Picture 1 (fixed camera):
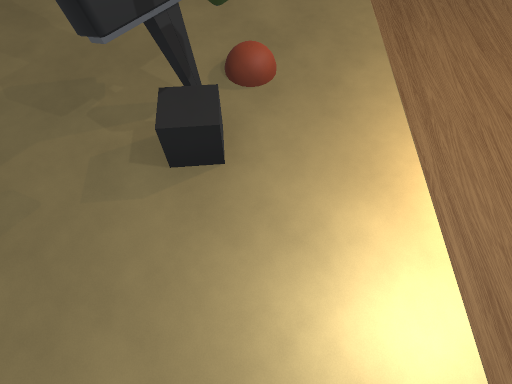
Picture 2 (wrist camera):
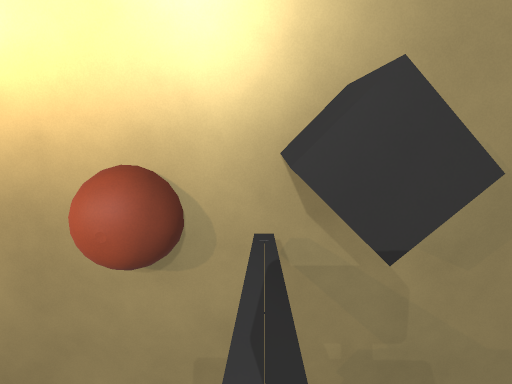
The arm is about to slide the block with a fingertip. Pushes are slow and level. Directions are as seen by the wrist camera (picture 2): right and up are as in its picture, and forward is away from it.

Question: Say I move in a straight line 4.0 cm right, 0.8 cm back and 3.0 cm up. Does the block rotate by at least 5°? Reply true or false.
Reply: true

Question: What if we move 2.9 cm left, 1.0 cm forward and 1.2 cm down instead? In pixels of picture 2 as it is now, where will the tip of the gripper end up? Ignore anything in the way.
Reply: (209, 260)

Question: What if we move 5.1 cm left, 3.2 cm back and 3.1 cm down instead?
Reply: (127, 343)

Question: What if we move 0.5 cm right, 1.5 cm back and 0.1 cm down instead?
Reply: (276, 251)

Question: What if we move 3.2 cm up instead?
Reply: (264, 176)
